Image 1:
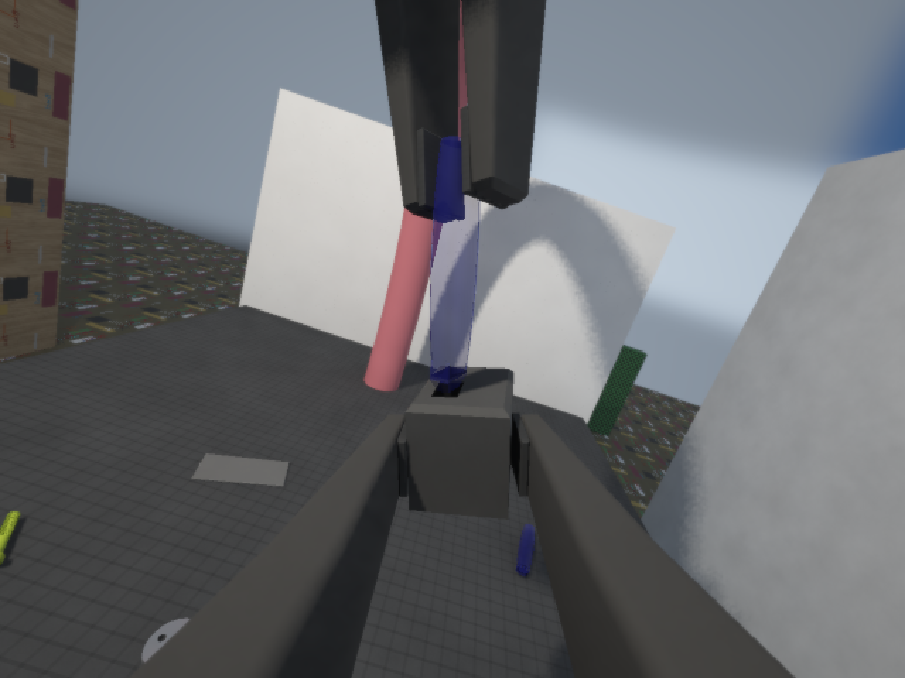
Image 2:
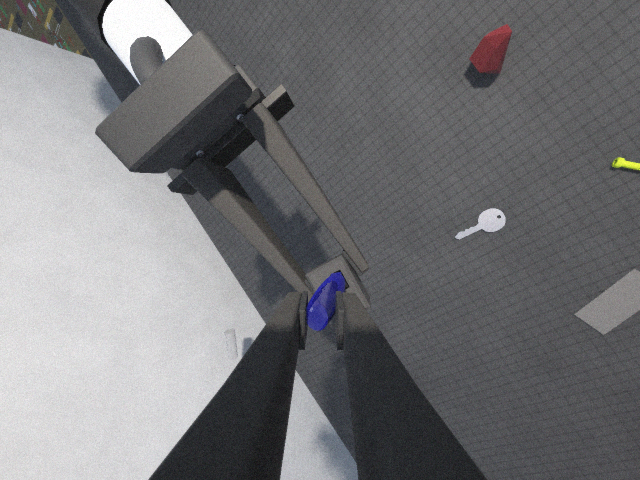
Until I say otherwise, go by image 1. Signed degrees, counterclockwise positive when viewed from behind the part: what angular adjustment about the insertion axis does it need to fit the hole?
+17.8
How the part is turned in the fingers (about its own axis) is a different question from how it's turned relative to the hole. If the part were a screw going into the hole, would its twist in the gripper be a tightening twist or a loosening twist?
It would be a loosening twist of 12.6 degrees.
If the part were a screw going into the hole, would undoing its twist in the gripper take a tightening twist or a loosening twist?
It would take a tightening twist of 12.6 degrees.
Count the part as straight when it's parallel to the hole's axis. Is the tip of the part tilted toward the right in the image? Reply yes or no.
no
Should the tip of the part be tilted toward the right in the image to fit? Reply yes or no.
yes
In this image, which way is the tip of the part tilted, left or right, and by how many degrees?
Left, 3.5 degrees
